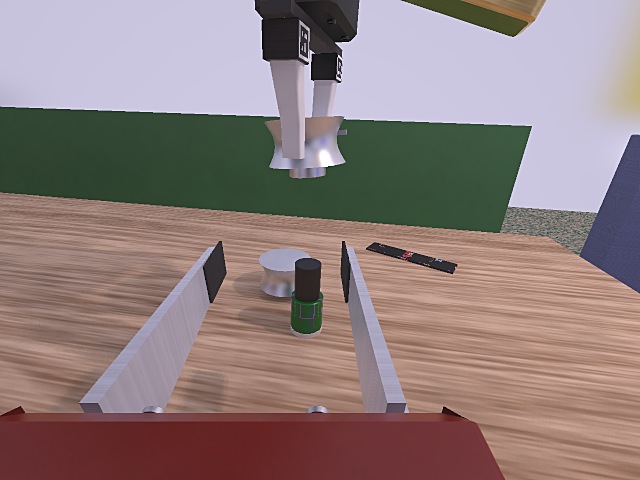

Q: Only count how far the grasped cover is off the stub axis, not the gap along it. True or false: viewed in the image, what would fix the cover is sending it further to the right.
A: True

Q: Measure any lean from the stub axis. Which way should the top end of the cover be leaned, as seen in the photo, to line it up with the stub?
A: Right

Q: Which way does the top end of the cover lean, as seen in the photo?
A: Left

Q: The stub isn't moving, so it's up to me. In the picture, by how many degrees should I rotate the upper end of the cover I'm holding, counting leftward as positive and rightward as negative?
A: -6°
